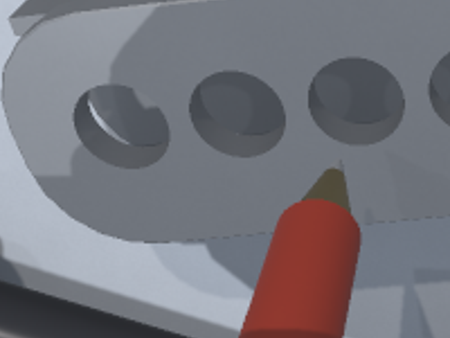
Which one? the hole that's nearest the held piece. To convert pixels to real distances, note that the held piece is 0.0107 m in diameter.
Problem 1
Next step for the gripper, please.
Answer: It's lined up and straight, so push it straight in.

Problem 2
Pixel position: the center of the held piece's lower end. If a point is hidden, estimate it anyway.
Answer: x=338, y=161

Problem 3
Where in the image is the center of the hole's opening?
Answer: x=356, y=103

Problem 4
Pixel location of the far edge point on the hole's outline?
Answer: x=347, y=144

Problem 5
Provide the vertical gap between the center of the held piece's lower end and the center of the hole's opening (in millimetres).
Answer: 17.0 mm

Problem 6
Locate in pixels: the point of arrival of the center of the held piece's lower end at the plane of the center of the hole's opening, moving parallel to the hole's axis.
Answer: x=349, y=106
